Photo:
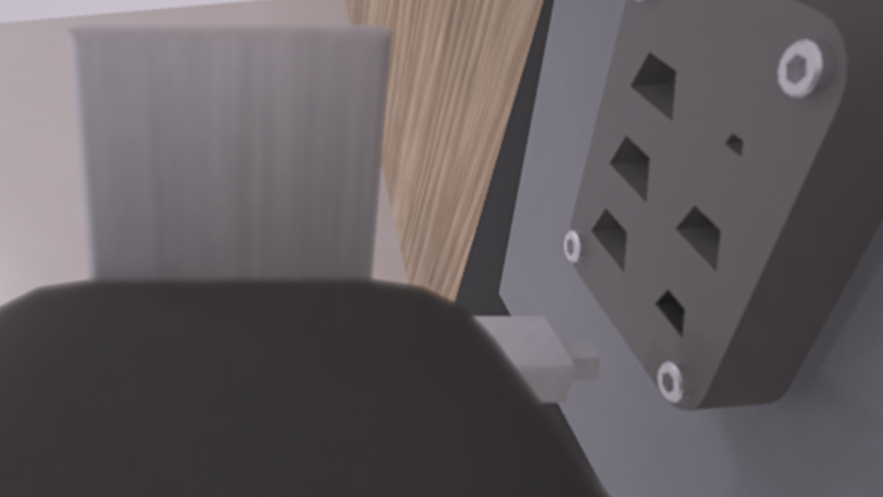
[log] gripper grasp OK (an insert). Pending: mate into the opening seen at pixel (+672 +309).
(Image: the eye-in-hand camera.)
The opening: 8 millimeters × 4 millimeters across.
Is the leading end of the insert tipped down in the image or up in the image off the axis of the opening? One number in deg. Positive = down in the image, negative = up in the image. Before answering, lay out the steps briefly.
Leading end at (591, 358)
10 mm back along its center line: (529, 358)
If it were straight, that would be at (529, 363)
The difference has a component of 5.1 px up in the image
At about 6.32 px/mm, that's 5.1 / 6.32 = 0.8 mm
Its back end leans asin(0.8 / 10) = 5° that way, so its leading end points down in the image
Answer: +5

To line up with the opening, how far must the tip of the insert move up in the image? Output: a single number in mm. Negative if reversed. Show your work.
Leading end at (591, 358), opening at (672, 309)
Gap along the axis ≈ 12.0 mm
Pushed straight in, it lands at (666, 351)
Its miss has a component of 41.3 px down in the image
Scale that way ≈ 6.38 px/mm
Offset = 41.3 / 6.38 = 6.5 mm
Answer: +6.5

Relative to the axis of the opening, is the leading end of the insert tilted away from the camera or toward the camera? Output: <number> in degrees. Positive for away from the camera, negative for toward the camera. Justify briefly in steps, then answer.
Leading end at (591, 358)
10 mm back along its center line: (529, 358)
If it were straight, that would be at (529, 363)
The difference has a component of 0.6 px toward the camera
At about 2.39 px/mm, that's 0.6 / 2.39 = 0.3 mm
Its back end leans asin(0.3 / 10) = 2° that way, so its leading end points away from the camera
Answer: +2

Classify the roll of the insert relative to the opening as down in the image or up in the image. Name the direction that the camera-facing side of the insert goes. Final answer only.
up

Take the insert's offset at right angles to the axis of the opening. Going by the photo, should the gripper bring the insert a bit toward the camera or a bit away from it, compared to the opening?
A bit toward the camera, 3.0 mm.

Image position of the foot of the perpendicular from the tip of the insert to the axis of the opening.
(595, 316)
